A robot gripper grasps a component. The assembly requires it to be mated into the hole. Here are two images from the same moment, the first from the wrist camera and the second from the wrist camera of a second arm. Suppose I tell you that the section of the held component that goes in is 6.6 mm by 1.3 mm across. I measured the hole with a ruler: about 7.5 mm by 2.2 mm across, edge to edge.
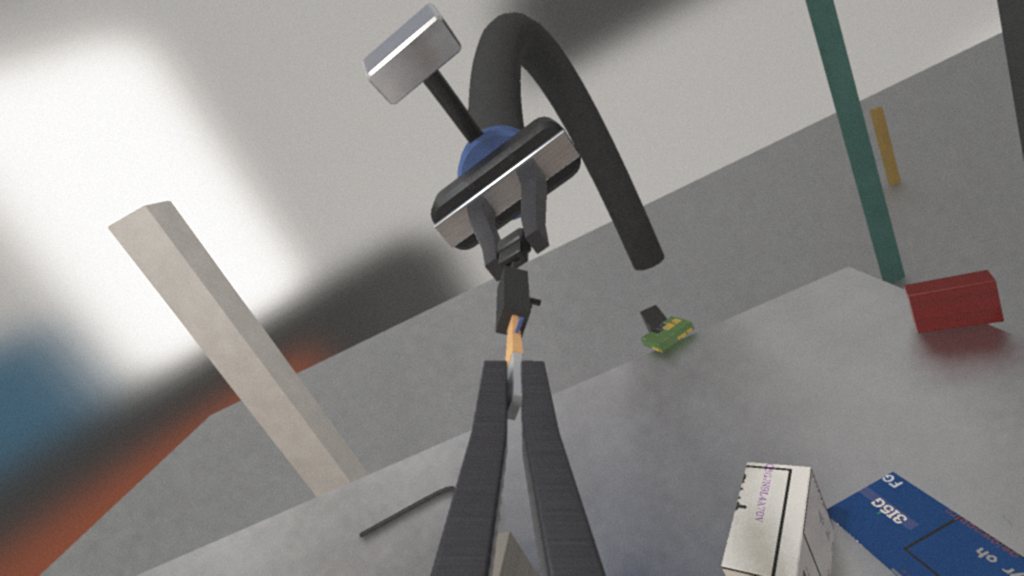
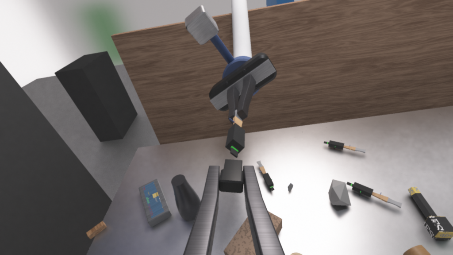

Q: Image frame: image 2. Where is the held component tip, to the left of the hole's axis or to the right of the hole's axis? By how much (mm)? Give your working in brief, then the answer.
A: Leading end at (233, 155), hole at (233, 163)
Gap along the axis ≈ 8.0 mm
Pushed straight in, it lands at (233, 161)
Its miss has a component of 0.9 px to the left
Scale that way ≈ 1.4 px/mm
Offset = 0.9 / 1.4 = 0.6 mm
Answer: left, 0.6 mm
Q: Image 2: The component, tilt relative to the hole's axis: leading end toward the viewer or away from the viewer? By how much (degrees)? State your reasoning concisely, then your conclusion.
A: Leading end at (233, 155)
50 mm back along its center line: (237, 126)
If it were straight, that would be at (237, 124)
The difference has a component of 2.3 px away from the viewer
At about 0.92 px/mm, that's 2.3 / 0.92 = 2.5 mm
Its tail end leans asin(2.5 / 50) = 3° that way, so its leading end points toward the viewer
Answer: toward, 3°
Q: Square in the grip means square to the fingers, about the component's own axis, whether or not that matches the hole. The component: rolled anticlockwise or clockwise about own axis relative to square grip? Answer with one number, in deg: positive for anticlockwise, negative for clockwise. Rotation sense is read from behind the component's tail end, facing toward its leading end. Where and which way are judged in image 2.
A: -14
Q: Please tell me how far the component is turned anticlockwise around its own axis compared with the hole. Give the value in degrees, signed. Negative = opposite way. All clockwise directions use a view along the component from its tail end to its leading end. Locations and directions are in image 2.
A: 39
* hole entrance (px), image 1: (513, 262)
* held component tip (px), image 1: (512, 267)
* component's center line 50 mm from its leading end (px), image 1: (513, 336)
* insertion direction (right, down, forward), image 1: [0.03, -0.48, 0.88]
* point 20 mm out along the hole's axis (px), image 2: (235, 147)
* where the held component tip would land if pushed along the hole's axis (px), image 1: (512, 259)
